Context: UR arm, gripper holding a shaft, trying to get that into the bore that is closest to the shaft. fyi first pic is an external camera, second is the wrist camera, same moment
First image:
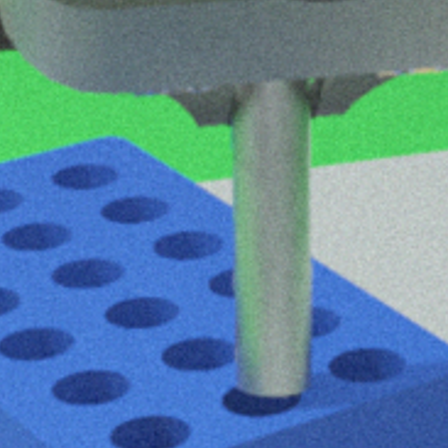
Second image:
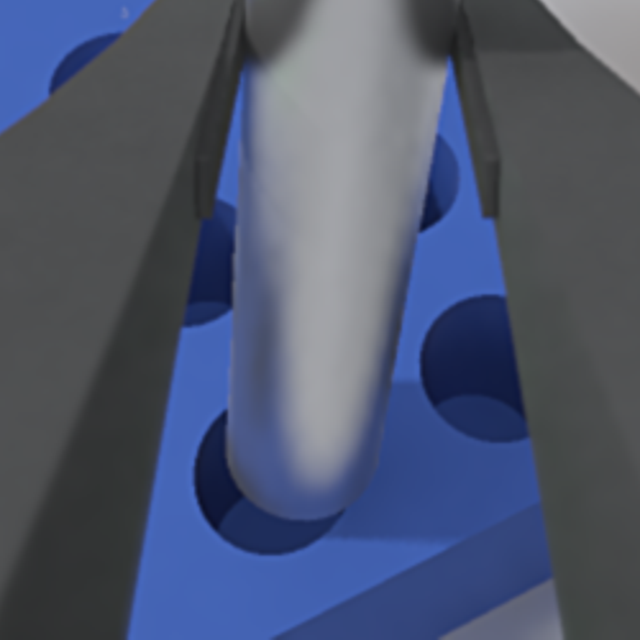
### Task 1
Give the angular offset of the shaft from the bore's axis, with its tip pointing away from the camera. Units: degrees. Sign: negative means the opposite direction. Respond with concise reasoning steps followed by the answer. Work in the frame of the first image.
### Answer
Tip at (274, 384)
50 mm back along its center line: (271, 184)
If it were straight, that would be at (260, 195)
The difference has a component of 13.1 px away from the camera
At about 1.65 px/mm, that's 13.1 / 1.65 = 7.9 mm
Its top leans asin(7.9 / 50) = 9° that way, so its tip points toward the camera
Answer: -9
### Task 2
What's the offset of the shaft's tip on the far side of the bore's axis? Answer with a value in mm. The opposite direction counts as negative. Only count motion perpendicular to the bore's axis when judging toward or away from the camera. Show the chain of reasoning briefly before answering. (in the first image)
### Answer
The first image: tip at (274, 384), bore at (261, 398)
The second image: tip at (303, 444), bore at (274, 469)
Let g be the gap along the axis, d the offset away from the first image's camera, and s the offset to the right in the first image
s ≈ 3.4 mm
In the first image it looks 3.3 mm out along the axis: 0.89 g + 0.46 d = 3.3
In the second image it looks 2.3 mm out along the axis: 0.34 g + 0.92 d - 0.18 s = 2.3
Solving: g = 2.6 mm, d = 2.2 mm
Answer: 2.2
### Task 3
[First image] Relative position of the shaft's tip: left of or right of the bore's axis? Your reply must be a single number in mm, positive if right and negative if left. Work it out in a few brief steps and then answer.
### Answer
Tip at (274, 384), bore at (261, 398)
Gap along the axis ≈ 2.6 mm
Pushed straight in, it lands at (274, 393)
Its miss has a component of 13.8 px right
Scale that way ≈ 4.11 px/mm
Offset = 13.8 / 4.11 = 3.4 mm
Answer: 3.4
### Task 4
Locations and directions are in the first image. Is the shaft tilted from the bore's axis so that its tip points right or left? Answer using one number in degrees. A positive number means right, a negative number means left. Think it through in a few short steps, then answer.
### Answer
Tip at (274, 384)
50 mm back along its center line: (271, 184)
If it were straight, that would be at (260, 195)
The difference has a component of 12.6 px right
At about 4.25 px/mm, that's 12.6 / 4.25 = 3.0 mm
Its top leans asin(3.0 / 50) = 3° that way, so its tip points left
Answer: -3
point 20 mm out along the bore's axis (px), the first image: (255, 325)
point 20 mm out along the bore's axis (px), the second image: (268, 404)
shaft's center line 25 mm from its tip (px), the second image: (316, 324)
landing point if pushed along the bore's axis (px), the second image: (303, 452)
